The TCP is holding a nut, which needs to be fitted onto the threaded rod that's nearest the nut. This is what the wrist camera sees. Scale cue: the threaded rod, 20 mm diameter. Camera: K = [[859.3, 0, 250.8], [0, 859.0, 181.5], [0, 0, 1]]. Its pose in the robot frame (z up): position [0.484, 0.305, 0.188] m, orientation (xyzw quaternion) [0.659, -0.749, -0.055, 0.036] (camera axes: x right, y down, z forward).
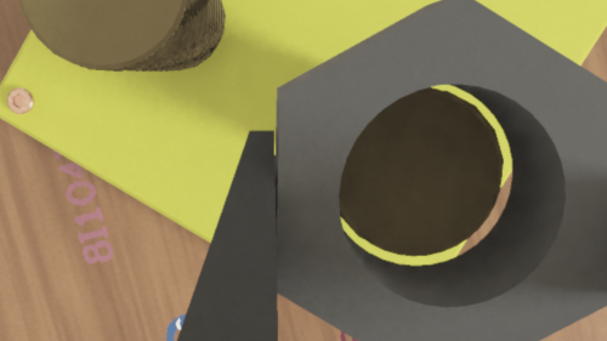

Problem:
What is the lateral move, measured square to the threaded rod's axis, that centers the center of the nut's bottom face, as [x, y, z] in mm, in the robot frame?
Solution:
[0.0, 0.0, 0.0]
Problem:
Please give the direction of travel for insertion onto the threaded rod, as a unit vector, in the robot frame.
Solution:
[0.00, 0.00, -1.00]
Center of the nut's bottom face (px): (418, 174)
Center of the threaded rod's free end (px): (417, 173)
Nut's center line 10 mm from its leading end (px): (436, 186)
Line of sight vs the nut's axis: 13°
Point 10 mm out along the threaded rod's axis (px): (435, 185)
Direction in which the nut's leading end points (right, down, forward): [0.01, -0.14, 0.99]
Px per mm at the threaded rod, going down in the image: 8.9
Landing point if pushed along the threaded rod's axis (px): (417, 173)
